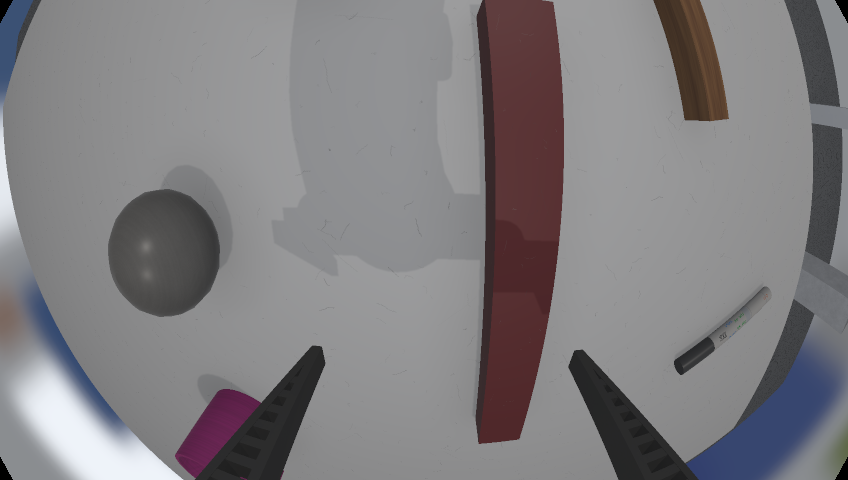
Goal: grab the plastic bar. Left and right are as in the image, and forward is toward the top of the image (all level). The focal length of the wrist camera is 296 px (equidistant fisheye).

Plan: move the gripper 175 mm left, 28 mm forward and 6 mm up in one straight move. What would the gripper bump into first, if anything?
The ball

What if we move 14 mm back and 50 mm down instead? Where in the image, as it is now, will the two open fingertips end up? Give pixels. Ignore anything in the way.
(355, 316) and (532, 320)

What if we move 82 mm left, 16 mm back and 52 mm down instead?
(238, 305) and (387, 322)
